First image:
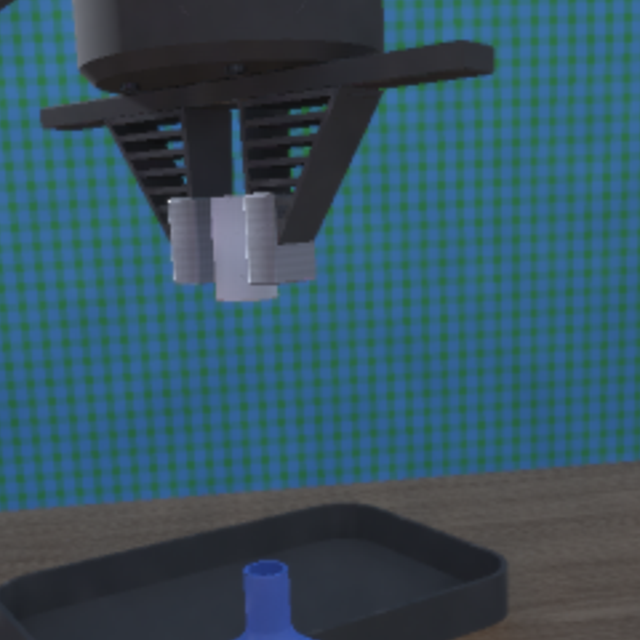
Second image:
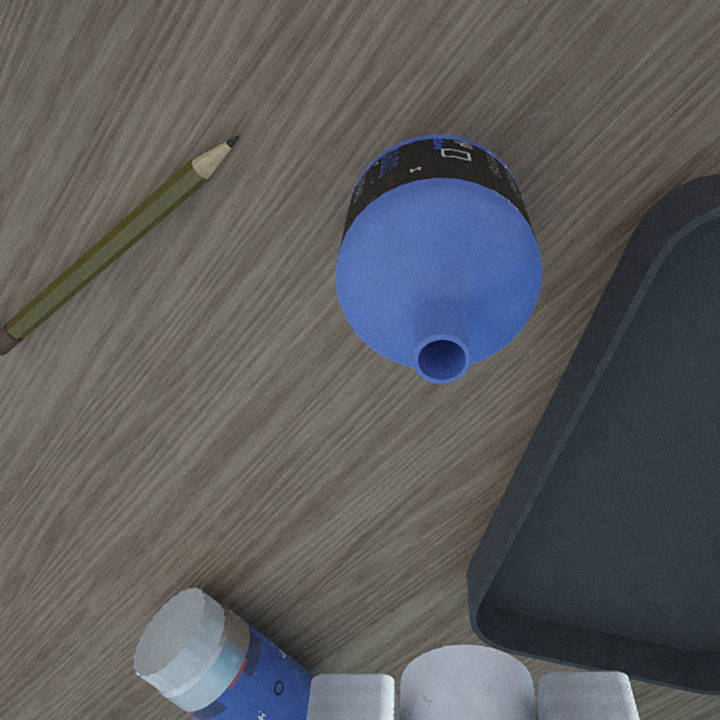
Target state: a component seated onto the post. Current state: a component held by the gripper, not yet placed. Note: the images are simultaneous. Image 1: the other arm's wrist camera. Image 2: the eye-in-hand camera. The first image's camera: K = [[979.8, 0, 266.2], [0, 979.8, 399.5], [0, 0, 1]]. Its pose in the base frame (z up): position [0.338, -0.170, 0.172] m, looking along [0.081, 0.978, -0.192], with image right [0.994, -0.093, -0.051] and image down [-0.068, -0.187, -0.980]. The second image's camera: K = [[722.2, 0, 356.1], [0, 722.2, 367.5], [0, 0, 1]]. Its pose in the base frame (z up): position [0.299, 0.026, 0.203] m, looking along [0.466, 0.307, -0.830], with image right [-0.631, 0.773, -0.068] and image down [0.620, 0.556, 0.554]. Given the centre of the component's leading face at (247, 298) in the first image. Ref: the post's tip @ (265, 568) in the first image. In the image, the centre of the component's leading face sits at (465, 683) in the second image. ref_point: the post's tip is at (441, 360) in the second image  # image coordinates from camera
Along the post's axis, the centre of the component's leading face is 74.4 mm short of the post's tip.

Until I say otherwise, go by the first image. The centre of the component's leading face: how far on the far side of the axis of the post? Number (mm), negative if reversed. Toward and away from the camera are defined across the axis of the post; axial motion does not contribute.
0.0
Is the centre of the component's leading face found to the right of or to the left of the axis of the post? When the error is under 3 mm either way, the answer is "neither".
neither
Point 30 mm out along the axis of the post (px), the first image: (260, 463)
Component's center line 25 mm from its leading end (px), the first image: (241, 200)
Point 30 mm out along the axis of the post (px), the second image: (447, 453)
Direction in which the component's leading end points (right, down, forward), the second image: [0.07, -0.55, 0.83]
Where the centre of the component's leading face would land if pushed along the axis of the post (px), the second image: (445, 357)
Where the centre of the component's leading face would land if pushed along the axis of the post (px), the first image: (262, 568)
